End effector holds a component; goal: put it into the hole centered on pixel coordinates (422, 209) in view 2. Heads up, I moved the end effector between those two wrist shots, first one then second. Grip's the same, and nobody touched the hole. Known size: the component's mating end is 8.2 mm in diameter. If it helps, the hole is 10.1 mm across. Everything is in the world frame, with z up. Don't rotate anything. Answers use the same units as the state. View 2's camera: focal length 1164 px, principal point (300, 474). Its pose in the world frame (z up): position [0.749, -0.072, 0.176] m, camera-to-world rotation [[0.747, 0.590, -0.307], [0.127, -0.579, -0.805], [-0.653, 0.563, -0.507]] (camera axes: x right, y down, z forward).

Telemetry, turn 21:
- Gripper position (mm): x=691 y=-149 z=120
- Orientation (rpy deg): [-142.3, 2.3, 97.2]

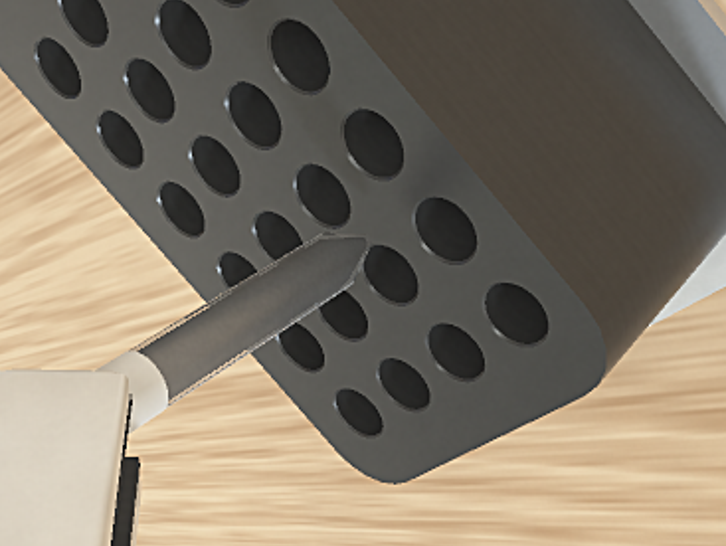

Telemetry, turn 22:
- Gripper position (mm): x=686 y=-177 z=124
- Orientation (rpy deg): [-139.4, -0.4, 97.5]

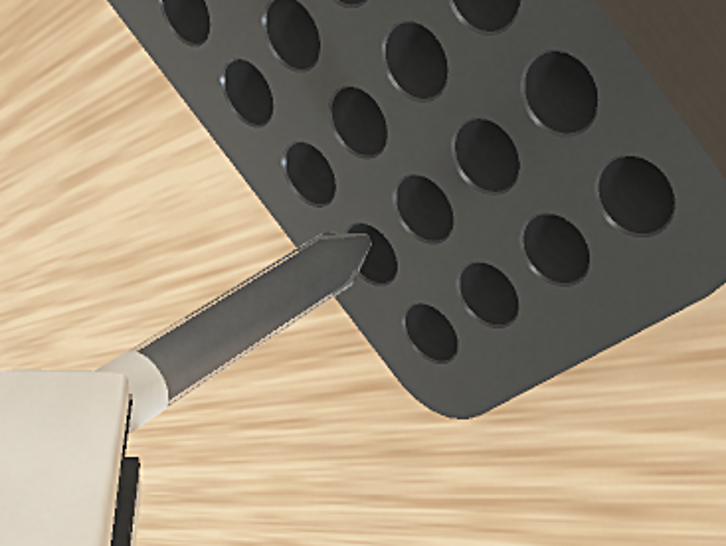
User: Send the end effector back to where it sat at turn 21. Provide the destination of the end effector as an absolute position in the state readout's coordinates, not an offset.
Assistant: x=691 y=-149 z=120

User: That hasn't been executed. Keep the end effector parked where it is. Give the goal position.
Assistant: x=686 y=-177 z=124

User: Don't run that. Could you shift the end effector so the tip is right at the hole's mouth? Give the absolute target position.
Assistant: x=689 y=-174 z=115
